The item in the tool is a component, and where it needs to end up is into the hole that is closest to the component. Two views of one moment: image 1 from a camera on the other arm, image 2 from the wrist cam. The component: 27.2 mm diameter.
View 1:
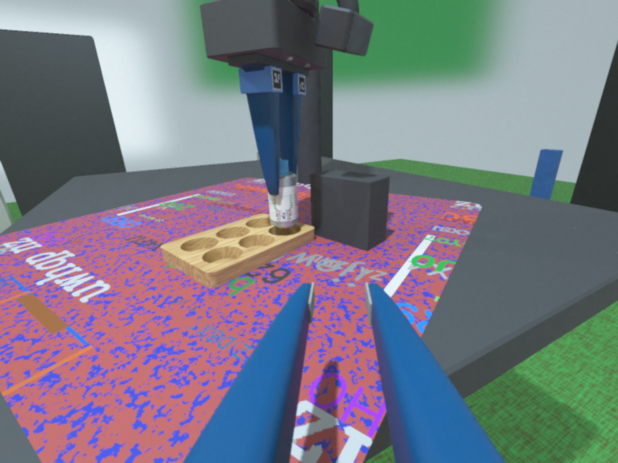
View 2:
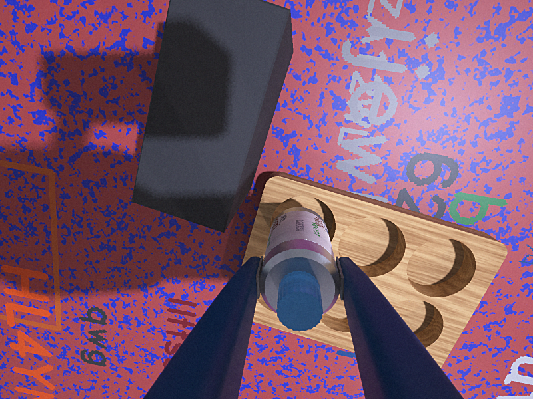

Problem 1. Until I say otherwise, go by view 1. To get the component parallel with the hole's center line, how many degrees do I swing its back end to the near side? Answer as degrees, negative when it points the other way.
0.0
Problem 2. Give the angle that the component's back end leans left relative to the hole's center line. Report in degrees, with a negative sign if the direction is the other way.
+0.1
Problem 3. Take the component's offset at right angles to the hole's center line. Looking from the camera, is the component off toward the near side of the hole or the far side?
Far side
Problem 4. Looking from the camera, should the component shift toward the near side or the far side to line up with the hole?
Near side
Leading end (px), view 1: [284, 224]
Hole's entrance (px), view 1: [284, 229]
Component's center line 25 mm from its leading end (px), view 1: [283, 199]
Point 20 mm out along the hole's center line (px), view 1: [283, 210]
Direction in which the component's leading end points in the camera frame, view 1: [0.03, 0.93, 0.36]
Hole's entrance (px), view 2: [302, 227]
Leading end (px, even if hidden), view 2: [298, 232]
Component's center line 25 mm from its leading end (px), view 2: [298, 256]
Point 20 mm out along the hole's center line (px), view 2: [303, 243]
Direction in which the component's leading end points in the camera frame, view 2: [0.09, -0.29, 0.95]
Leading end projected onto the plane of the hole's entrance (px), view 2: [298, 228]
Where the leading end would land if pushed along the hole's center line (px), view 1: [284, 228]
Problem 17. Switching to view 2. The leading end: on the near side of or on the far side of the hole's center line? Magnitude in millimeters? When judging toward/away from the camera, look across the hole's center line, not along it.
Far side, 1 mm
